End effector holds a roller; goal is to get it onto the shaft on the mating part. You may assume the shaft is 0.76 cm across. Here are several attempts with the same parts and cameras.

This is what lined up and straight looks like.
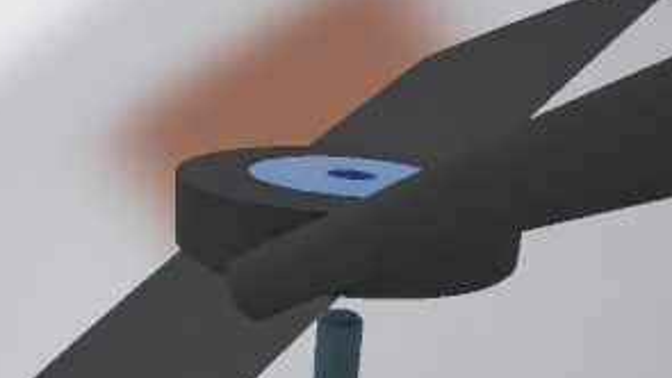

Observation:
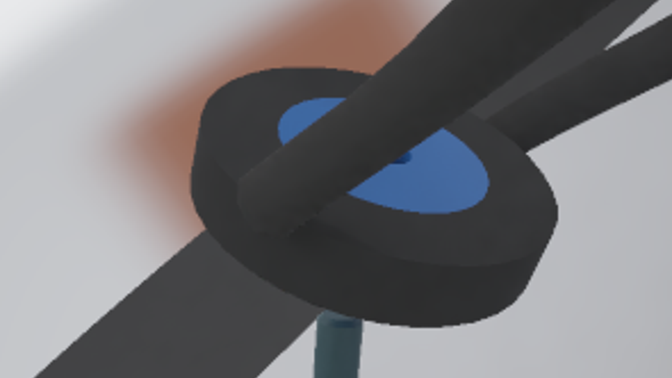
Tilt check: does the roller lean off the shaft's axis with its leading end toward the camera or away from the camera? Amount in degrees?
away, 19°
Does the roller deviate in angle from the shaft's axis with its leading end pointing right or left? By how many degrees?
left, 11°

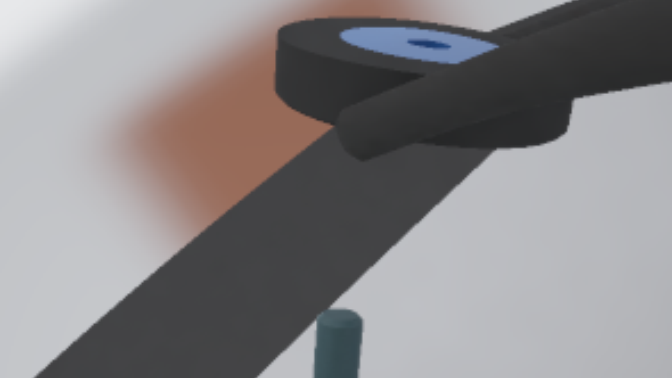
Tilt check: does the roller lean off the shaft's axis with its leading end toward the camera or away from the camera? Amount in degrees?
away, 9°
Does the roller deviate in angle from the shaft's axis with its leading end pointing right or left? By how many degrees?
left, 1°

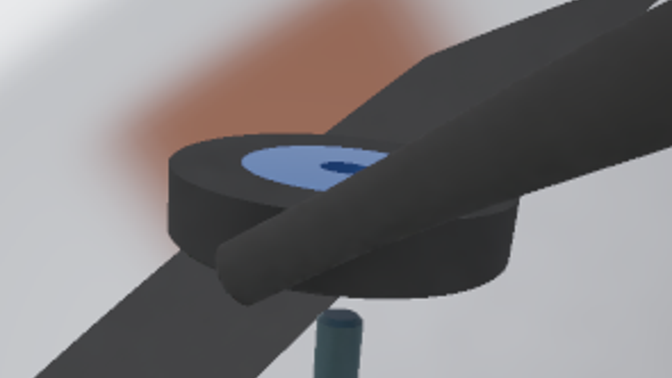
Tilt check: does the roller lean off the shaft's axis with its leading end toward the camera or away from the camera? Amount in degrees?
away, 3°
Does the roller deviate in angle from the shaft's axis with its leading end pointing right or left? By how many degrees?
left, 1°

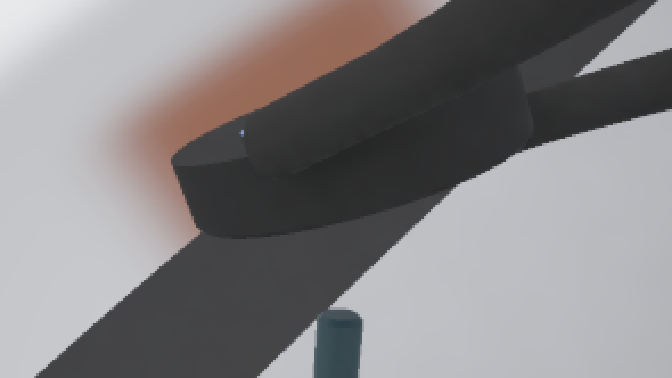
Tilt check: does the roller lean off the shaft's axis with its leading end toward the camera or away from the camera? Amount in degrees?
away, 3°
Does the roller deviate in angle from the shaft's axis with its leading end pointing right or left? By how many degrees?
right, 21°
